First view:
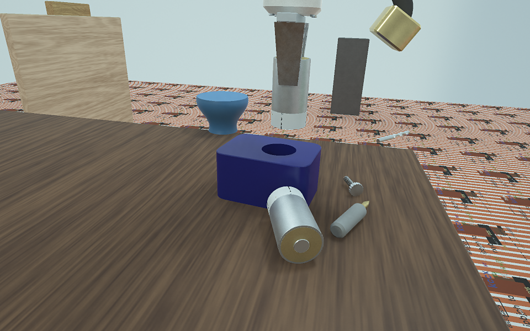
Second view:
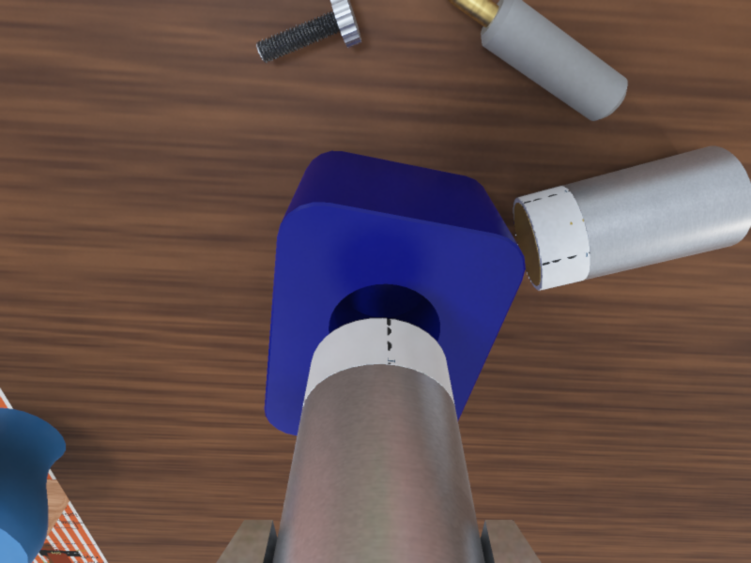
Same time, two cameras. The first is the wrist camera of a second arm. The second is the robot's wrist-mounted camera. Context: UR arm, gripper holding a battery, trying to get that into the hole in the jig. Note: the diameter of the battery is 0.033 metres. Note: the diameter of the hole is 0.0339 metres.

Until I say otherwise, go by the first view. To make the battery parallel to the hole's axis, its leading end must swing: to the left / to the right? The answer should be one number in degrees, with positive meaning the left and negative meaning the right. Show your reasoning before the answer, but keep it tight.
Leading end at (288, 124)
30 mm back along its center line: (290, 93)
If it were straight, that would be at (290, 93)
The difference has a component of 0.0 px to the right
At about 1.1 px/mm, that's 0.0 / 1.1 = 0.0 mm
Its rear end leans asin(0.0 / 30) = 0° that way
=> 0
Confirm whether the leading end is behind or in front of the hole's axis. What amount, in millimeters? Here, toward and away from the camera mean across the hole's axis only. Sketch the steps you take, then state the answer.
The first view: leading end at (288, 124), hole at (278, 149)
The second view: leading end at (379, 371), hole at (384, 330)
Let g be the gap along the axis, d the offset away from the first view's camera, and s the offset to the right in the first view
s ≈ 7.6 mm
In the first view it looks 23.6 mm out along the axis: 0.94 g + 0.34 d = 23.6
In the second view it looks -1.5 mm across the axis (right is positive): -1.0 d - 0.07 s = -1.5
Solving: g = 24.8 mm, d = 1.0 mm
=> behind, 1.0 mm
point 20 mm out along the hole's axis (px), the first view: (279, 129)
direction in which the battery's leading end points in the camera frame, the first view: [-0.03, 0.92, 0.39]
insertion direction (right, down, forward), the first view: [-0.03, 0.92, 0.39]
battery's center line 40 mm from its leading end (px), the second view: (378, 543)
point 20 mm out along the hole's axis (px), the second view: (385, 378)
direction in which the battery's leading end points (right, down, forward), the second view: [0.00, -0.55, 0.84]
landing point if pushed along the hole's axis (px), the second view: (379, 310)
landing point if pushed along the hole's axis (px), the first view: (286, 149)
